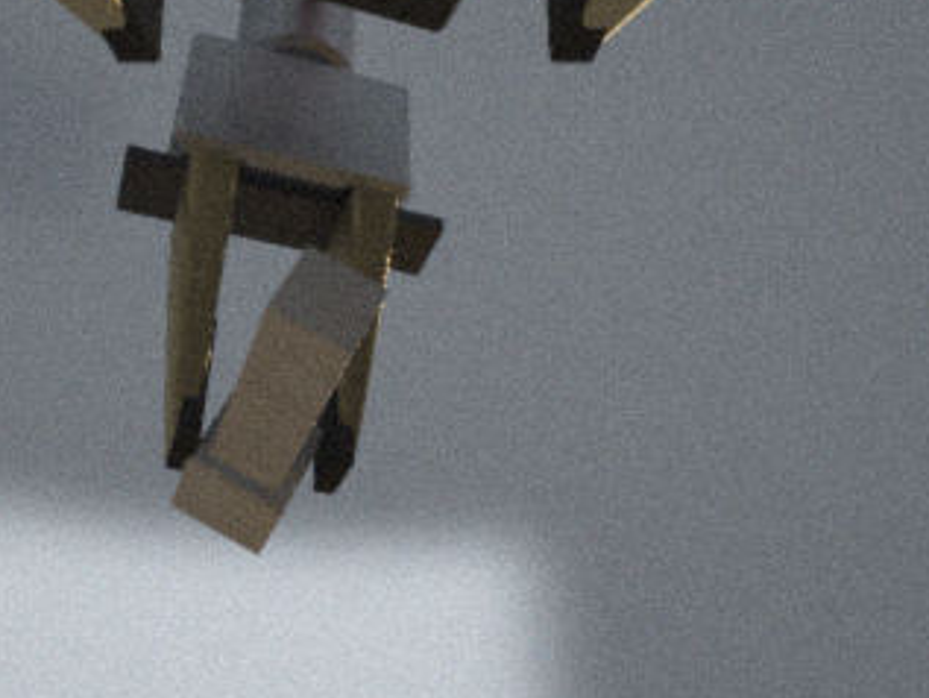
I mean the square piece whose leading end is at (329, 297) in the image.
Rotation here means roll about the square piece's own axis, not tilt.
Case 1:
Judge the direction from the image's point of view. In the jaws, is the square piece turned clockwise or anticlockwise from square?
clockwise
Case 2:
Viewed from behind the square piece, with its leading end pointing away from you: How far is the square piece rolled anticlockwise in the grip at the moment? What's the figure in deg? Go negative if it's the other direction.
22.9
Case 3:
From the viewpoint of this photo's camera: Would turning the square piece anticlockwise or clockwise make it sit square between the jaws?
anticlockwise
